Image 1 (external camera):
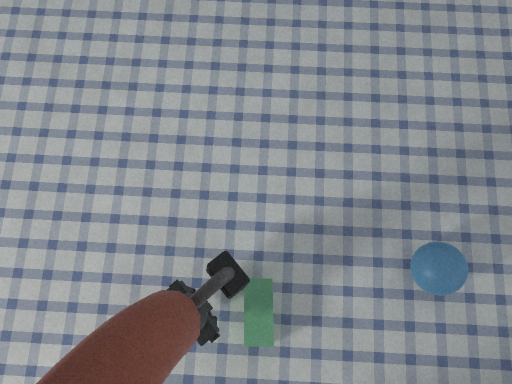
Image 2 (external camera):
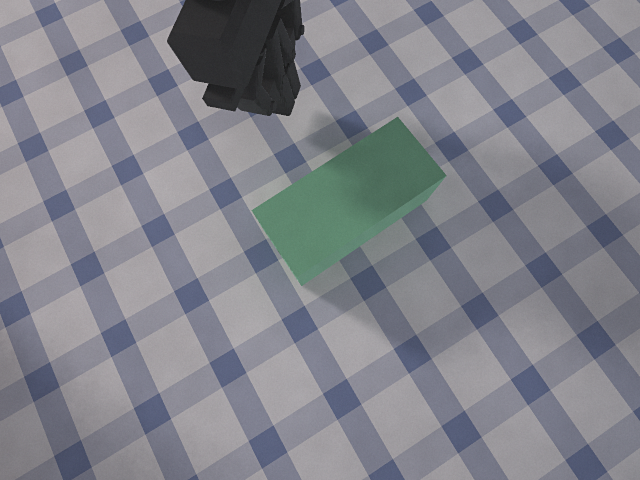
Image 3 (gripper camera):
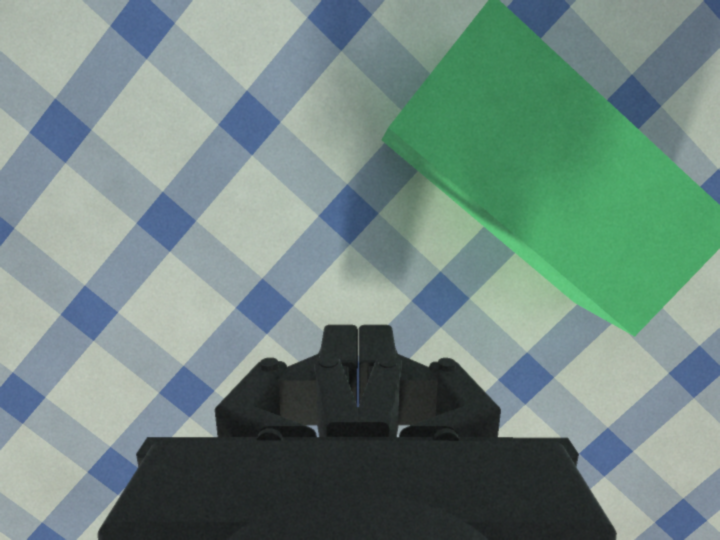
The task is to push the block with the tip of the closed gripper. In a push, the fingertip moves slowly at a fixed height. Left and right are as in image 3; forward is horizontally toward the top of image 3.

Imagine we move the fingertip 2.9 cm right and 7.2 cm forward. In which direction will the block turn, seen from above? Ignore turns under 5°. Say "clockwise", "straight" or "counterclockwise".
clockwise

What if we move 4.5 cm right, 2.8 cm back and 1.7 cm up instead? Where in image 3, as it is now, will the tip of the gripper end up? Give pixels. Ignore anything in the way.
(513, 459)
